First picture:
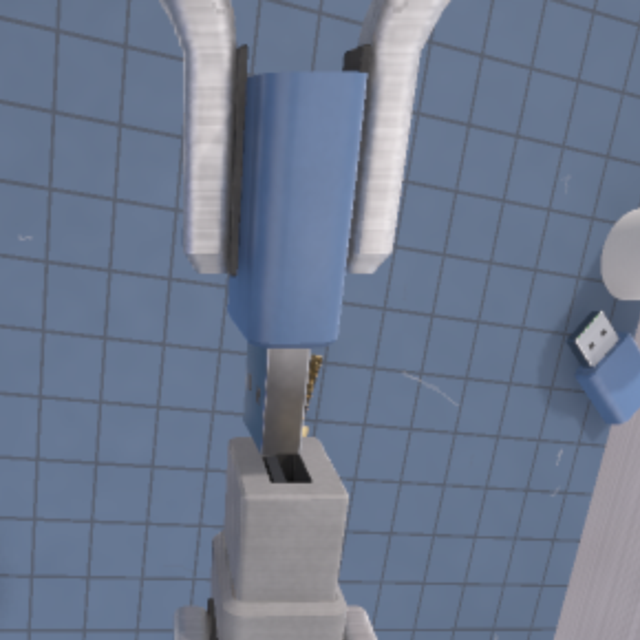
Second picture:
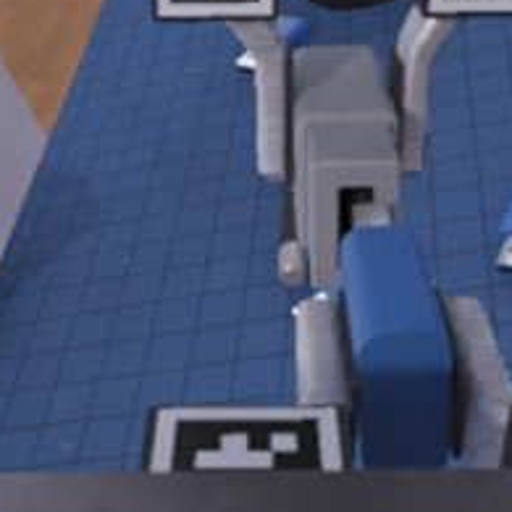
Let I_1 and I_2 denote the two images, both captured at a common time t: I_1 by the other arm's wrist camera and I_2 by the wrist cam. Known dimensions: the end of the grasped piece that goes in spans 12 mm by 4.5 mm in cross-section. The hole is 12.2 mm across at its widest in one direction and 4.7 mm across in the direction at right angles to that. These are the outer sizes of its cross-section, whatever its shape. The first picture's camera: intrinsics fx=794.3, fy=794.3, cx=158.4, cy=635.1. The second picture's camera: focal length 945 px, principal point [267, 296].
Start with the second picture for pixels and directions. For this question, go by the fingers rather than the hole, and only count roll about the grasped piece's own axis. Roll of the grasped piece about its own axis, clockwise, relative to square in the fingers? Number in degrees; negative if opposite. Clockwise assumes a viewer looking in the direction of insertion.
-5
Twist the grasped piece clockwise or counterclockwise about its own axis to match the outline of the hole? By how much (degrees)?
Clockwise, 3 degrees
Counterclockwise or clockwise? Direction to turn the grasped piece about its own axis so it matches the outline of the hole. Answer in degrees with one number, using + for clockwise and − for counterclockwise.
3
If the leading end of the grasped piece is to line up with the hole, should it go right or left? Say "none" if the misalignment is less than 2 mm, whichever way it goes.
none
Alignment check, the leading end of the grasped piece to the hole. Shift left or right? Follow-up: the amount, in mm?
Left, 1.5 mm
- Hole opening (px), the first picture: [284, 463]
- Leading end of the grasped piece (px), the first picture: [270, 437]
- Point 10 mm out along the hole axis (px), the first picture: [291, 376]
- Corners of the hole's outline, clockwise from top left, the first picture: [257, 445], [296, 445], [313, 483], [270, 483]
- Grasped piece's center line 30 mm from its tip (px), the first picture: [293, 130]
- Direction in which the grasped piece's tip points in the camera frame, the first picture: [0.00, 0.84, 0.54]
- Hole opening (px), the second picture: [355, 228]
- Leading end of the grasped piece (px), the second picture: [369, 244]
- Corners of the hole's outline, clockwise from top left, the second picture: [337, 187], [374, 186], [371, 267], [336, 268]
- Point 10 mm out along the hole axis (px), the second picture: [362, 266]
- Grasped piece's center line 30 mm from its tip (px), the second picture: [399, 383]
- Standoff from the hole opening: 2.8 mm
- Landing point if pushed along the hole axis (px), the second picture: [367, 234]
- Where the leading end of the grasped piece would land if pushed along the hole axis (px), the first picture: [268, 460]
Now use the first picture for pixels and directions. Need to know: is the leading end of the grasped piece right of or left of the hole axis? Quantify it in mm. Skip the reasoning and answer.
Left, 1.8 mm
